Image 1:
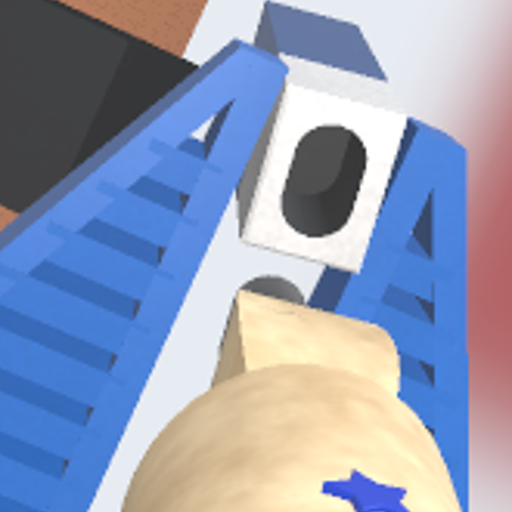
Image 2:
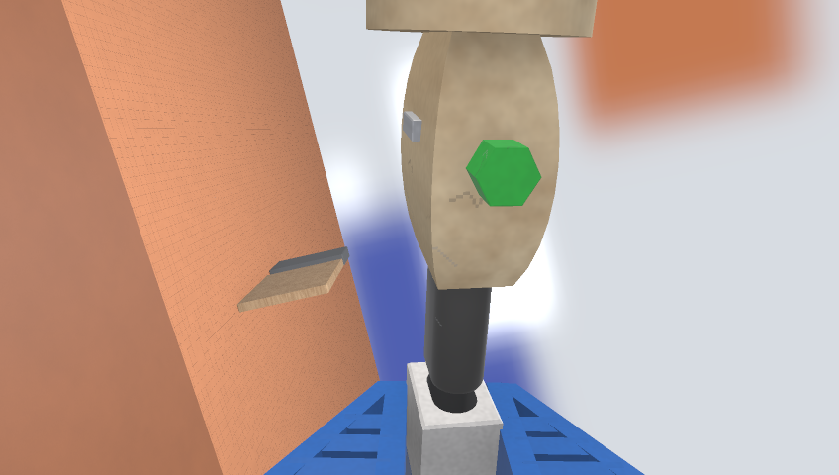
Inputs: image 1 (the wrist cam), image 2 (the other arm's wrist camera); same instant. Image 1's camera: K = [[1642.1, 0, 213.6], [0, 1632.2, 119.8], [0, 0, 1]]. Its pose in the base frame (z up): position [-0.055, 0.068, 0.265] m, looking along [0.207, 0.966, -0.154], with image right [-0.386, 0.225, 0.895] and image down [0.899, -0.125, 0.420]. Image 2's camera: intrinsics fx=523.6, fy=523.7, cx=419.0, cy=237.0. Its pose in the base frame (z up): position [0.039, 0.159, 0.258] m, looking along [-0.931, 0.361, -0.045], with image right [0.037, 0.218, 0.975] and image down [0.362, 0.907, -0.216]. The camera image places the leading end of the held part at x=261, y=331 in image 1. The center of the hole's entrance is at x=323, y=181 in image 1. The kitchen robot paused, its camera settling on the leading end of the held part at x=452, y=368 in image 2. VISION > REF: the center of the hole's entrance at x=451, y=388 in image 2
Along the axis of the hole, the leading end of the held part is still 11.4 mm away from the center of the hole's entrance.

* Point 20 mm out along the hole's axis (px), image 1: x=343, y=251
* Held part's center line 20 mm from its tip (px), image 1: x=272, y=430
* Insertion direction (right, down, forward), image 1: [-0.01, -0.23, 0.97]
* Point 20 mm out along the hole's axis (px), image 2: x=460, y=263
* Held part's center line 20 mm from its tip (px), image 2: x=463, y=205
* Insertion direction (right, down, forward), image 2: [-0.04, 0.93, 0.36]
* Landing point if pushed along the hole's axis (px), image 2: x=446, y=444
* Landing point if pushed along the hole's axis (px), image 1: x=257, y=285
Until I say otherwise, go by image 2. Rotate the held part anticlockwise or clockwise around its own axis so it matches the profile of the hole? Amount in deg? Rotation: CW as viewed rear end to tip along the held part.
0.0°
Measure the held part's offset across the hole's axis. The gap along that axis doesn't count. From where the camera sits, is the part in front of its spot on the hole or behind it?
in front
